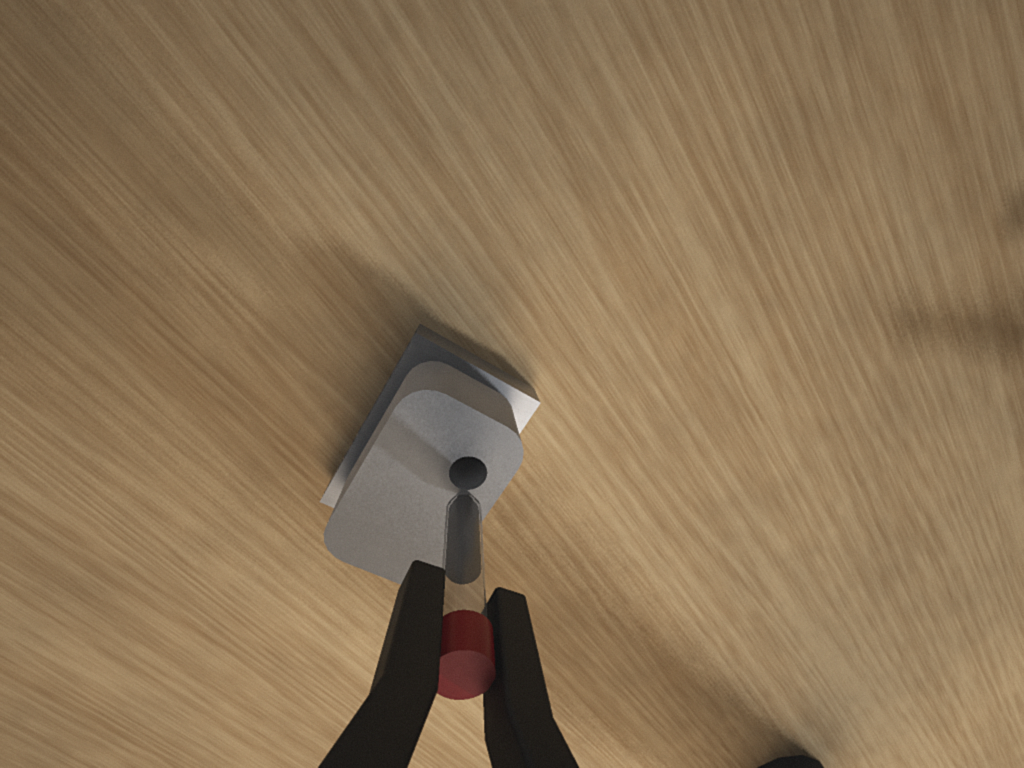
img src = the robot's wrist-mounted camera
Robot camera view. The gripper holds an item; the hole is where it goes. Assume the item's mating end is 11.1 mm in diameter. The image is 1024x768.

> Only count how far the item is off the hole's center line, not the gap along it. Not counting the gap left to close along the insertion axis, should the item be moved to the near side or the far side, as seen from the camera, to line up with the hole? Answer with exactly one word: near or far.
near
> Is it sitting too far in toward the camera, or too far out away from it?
Too far out away from it
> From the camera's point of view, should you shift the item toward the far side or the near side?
The near side
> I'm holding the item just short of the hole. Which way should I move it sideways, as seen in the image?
Right.
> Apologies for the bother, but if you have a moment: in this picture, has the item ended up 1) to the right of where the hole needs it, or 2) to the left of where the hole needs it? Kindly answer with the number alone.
2
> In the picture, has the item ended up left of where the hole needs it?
Yes
